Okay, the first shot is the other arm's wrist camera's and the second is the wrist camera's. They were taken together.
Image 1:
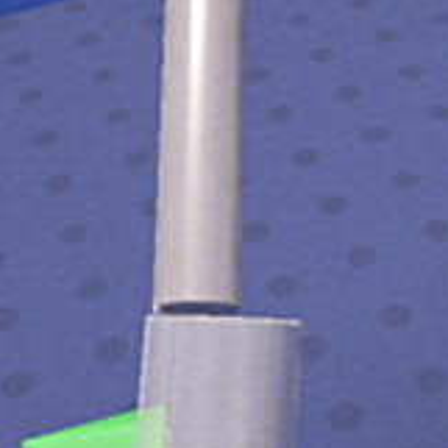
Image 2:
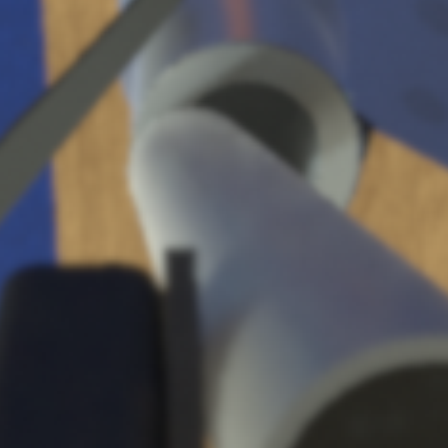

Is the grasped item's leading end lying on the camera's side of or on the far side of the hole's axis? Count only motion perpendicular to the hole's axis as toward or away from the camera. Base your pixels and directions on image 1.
Camera's side
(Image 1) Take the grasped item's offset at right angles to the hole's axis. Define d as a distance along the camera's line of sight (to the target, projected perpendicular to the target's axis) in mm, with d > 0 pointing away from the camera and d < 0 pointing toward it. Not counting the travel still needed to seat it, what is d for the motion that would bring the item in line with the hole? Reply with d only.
3.1
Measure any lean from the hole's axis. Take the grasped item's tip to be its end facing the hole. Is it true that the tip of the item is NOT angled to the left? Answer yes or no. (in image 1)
yes
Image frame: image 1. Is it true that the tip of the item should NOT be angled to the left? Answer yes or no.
no
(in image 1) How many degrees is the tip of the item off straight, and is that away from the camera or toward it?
9°, toward the camera
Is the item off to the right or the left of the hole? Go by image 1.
It's off to the left.
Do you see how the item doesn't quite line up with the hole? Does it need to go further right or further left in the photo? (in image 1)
It needs to go further right.
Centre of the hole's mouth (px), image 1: (225, 318)
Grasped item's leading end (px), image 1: (197, 308)
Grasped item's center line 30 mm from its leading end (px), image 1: (203, 88)
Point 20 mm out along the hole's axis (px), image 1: (236, 166)
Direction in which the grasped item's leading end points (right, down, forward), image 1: [0.06, 0.95, -0.32]
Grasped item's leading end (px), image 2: (191, 171)
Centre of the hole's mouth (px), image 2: (246, 156)
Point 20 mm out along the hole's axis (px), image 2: (255, 215)
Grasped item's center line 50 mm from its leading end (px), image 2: (225, 221)
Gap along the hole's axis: 1.1 mm
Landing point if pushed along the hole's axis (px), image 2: (191, 168)
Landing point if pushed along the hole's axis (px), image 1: (196, 317)
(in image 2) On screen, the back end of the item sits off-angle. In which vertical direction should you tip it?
Down
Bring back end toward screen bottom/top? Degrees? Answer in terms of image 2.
Toward screen bottom, 10°
